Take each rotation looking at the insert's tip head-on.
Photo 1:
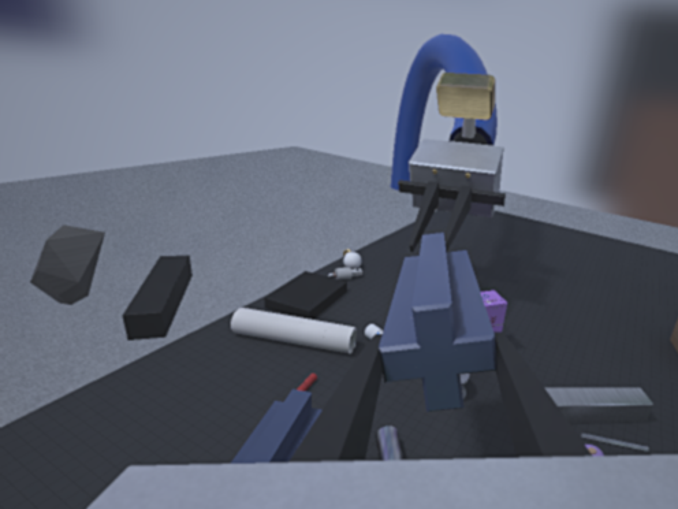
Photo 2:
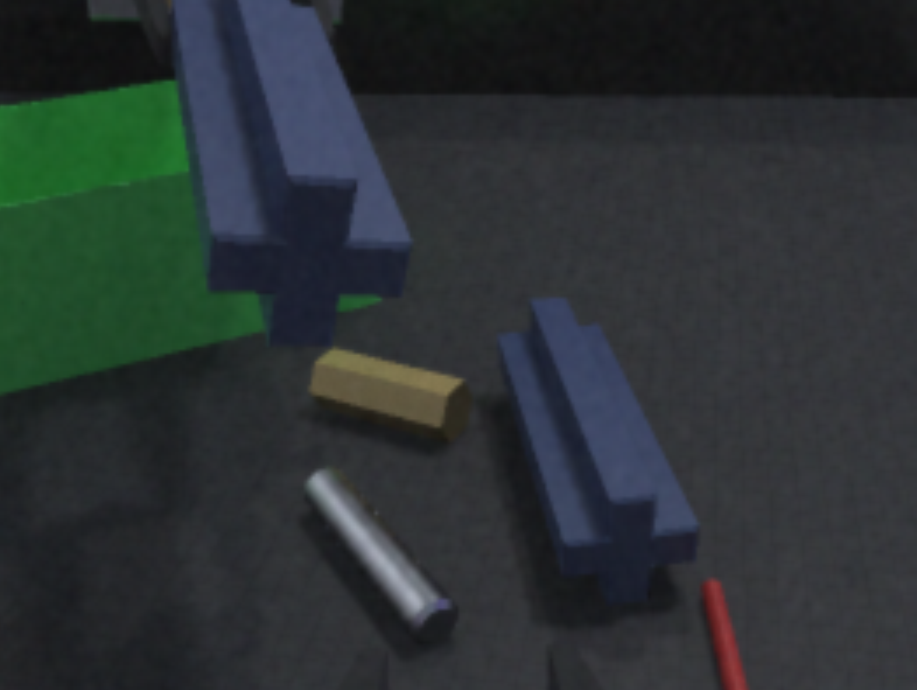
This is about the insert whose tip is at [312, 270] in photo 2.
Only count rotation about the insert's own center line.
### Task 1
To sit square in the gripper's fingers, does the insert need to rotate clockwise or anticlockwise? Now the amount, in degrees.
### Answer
Anticlockwise, 5.8 degrees
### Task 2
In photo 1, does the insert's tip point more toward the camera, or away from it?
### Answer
Away
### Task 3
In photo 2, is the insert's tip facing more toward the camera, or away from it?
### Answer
Toward
